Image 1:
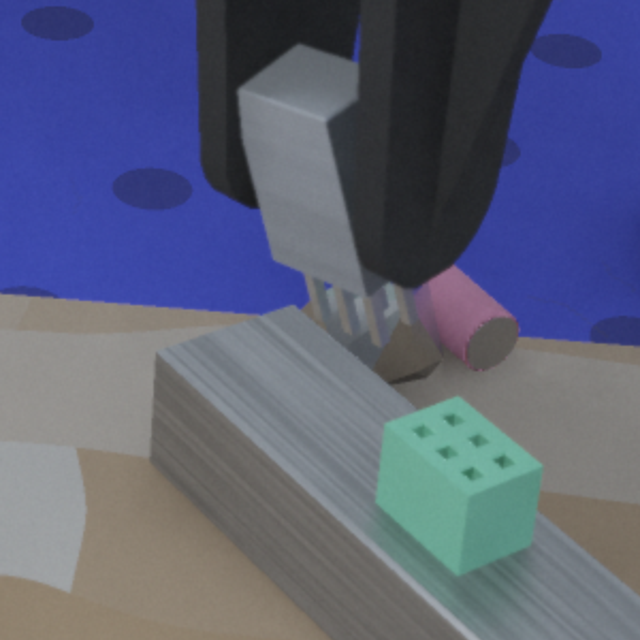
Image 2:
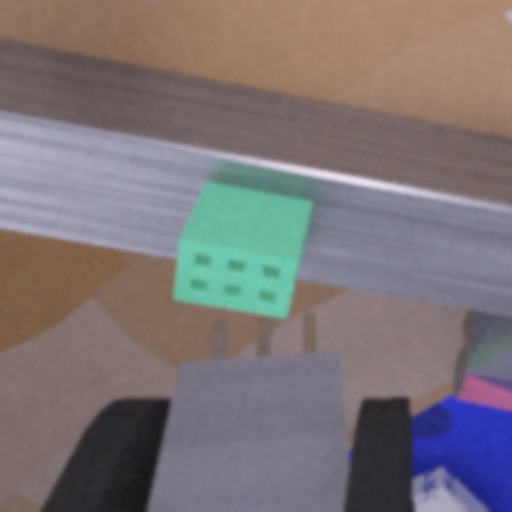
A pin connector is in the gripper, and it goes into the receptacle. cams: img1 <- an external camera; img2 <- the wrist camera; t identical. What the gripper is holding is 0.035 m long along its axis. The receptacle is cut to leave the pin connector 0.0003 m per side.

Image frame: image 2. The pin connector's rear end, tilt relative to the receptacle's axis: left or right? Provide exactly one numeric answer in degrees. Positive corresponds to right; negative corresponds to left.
7.1

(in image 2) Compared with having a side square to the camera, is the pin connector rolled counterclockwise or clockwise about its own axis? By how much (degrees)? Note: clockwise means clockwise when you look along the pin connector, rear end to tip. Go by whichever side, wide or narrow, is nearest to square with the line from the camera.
Counterclockwise, 2.8 deg

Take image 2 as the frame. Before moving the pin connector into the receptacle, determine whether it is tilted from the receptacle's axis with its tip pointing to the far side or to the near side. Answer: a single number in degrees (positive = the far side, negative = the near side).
14.4

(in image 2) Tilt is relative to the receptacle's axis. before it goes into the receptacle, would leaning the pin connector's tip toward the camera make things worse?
no

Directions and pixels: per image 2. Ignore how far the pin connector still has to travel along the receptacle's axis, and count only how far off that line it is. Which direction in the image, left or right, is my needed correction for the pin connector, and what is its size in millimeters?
Left, 6 mm

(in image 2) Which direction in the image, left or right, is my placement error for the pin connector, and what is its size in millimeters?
Right, 6 mm

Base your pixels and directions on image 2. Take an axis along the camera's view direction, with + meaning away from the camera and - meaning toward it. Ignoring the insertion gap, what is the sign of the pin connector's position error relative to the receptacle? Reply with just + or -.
-

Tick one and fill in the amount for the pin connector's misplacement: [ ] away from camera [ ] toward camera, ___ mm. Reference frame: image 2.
Toward camera, 13 mm

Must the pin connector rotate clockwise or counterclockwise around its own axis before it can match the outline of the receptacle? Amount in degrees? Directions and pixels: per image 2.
Clockwise, 8.4 deg

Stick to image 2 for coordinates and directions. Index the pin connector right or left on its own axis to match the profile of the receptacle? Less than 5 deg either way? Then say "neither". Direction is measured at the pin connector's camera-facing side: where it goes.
Right

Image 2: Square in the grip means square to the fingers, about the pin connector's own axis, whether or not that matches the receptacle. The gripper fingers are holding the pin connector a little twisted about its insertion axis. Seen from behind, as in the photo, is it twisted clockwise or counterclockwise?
Clockwise

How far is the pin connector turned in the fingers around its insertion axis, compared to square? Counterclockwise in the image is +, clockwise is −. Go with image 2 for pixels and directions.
-4.3°

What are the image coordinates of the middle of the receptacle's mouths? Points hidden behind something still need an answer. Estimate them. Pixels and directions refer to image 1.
[463, 444]

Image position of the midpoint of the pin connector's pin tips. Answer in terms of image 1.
[366, 319]

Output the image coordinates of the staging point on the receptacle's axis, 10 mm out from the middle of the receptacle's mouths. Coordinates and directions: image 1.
[472, 380]

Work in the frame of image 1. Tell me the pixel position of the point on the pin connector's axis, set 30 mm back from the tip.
[317, 112]

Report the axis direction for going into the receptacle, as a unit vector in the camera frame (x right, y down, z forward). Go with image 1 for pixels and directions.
[-0.07, 0.84, 0.54]

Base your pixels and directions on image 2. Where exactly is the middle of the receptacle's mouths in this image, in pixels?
[234, 280]

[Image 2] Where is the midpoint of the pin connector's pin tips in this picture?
[265, 341]

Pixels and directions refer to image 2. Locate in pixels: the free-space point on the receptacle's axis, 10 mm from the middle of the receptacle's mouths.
[215, 337]

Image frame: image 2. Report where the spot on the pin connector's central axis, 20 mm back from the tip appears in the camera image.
[256, 488]

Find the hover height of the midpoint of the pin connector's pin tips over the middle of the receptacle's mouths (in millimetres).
19 mm

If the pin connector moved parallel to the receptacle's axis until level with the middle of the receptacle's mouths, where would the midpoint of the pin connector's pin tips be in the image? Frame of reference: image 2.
[295, 228]

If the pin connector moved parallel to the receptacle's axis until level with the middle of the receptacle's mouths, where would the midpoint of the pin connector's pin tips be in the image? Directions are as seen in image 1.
[353, 442]
